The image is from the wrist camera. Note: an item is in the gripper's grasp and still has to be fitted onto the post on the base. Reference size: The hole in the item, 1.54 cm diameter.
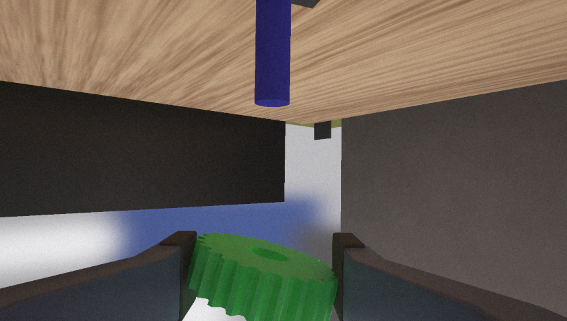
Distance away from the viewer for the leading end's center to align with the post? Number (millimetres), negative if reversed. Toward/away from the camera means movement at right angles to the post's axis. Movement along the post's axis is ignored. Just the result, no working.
+1.9
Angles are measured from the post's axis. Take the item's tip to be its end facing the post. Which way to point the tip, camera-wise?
Toward the camera.
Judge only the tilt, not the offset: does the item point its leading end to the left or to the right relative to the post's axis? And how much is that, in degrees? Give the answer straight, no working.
right, 14 deg
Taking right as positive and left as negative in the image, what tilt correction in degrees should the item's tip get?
-14°
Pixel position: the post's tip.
(272, 103)
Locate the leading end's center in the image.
(269, 253)
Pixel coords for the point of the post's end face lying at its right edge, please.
(289, 103)
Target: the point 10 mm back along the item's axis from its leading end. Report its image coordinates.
(261, 280)
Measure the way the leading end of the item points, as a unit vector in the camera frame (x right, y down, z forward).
[0.26, -0.96, 0.09]
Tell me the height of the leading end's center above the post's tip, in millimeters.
57.7 mm
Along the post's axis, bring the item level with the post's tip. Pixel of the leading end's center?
(271, 102)
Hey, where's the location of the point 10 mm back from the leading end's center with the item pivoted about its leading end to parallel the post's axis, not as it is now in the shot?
(268, 280)
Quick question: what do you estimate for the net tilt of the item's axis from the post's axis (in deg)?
15 deg
